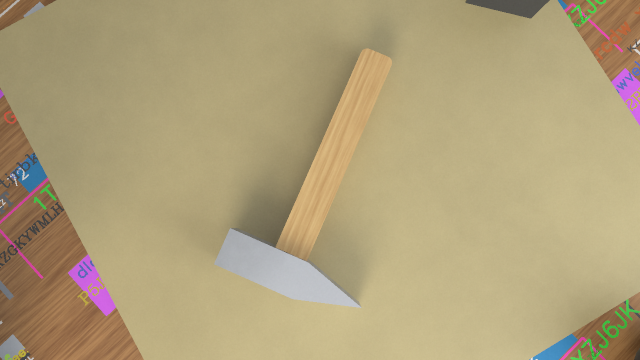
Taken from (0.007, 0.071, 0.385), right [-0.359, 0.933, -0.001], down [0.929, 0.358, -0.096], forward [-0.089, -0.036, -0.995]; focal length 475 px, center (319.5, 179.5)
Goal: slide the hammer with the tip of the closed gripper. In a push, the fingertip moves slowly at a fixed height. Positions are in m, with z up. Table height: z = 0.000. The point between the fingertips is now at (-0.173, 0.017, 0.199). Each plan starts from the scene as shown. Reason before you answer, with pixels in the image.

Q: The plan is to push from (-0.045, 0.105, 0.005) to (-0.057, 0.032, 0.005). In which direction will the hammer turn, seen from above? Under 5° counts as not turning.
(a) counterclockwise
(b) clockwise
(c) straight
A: Center of mass: (284, 258)
Path: (383, 180) to (303, 134)
Looking along the push, its line passes 0.092 m right of the center of mass.
Pushing on the right turns it counterclockwise.
Answer: a

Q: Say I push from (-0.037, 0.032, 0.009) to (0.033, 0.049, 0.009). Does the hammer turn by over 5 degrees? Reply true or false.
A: Center of mass: (284, 258)
Path: (294, 156) to (282, 247)
Looking along the push, its line passes 0.003 m right of the center of mass.
The fingertip meets that side 74° from head-on, so it slides along it, and the force ends up left of the center of mass.
That turns it clockwise.
Answer: true

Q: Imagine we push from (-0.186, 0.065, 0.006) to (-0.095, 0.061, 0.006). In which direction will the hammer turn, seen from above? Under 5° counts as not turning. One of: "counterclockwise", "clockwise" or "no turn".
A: Center of mass: (284, 258)
Path: (397, 5) to (354, 104)
Looking along the push, its line passes 0.002 m left of the center of mass.
That leaves almost no lever to turn it.
Answer: no turn
